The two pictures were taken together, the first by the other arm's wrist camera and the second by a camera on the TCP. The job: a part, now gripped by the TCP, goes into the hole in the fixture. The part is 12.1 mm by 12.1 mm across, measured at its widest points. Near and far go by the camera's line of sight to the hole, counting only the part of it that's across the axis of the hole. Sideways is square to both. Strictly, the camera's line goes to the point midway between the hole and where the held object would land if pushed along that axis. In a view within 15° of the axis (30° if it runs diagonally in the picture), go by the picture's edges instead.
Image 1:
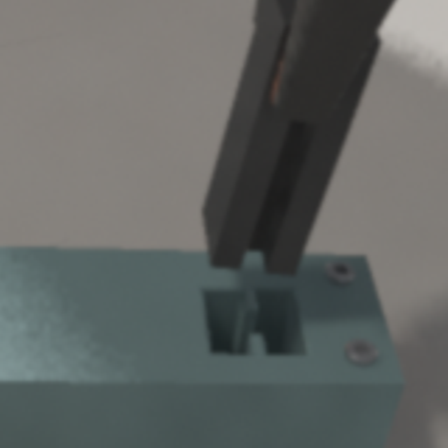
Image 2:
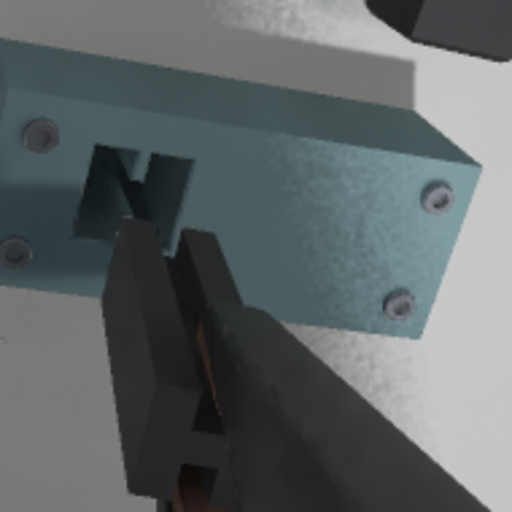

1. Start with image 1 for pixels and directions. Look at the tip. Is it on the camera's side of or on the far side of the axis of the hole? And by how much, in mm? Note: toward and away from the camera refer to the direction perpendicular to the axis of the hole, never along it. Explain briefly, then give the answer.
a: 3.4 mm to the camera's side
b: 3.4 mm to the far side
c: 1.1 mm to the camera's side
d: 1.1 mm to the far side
Image 1: tip at (247, 243), hole at (254, 319)
Image 2: tip at (157, 267), hole at (132, 199)
Let g be the gap along the axis, d the offset away from image 1's camera, and s the offset to the right in image 1
s ≈ -2.8 mm
In image 1 it looks 10.4 mm out along the axis: 0.74 g + 0.67 d + 0.01 s = 10.4
In image 2 it looks -0.8 mm across the axis (right is positive): -0.76 d - 0.65 s = -0.8
Solving: g = 11.0 mm, d = 3.4 mm
So: b
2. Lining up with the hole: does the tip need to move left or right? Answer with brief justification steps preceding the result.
Tip at (247, 243), hole at (254, 319)
Gap along the axis ≈ 10.9 mm
Pushed straight in, it lands at (237, 300)
Its miss has a component of 19.4 px left
Scale that way ≈ 6.89 px/mm
Offset = 19.4 / 6.89 = 2.8 mm
So: right
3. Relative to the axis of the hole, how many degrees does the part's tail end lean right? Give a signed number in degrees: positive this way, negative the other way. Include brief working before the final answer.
Tip at (247, 243)
20 mm back along its center line: (285, 127)
If it were straight, that would be at (266, 122)
The difference has a component of 19.2 px right
At about 7.77 px/mm, that's 19.2 / 7.77 = 2.5 mm
Its tail end leans asin(2.5 / 20) = 7° that way, so its tip points left
So: +7
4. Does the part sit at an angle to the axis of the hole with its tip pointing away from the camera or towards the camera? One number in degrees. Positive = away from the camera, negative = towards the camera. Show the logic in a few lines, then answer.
If it were straight, the part would be seen about 52° from end-on
It's seen about 52° from end-on
Its tail end leans 52 - 52 = 0°
So: 0
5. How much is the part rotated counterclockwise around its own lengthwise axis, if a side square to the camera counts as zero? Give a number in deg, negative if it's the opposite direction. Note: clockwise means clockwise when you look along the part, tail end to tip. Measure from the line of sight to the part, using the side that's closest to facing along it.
+19
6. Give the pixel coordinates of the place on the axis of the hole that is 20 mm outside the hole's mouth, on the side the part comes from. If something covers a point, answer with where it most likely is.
(274, 208)
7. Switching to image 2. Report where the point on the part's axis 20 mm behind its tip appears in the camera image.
(178, 350)
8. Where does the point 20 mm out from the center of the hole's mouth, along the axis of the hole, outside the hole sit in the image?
(167, 274)
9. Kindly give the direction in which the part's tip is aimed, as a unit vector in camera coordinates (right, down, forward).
[-0.03, -0.26, 0.96]
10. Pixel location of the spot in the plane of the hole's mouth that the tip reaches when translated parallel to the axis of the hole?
(139, 227)
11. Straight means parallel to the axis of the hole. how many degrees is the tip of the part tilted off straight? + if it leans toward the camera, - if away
-6°
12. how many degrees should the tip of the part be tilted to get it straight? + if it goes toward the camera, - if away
+6°
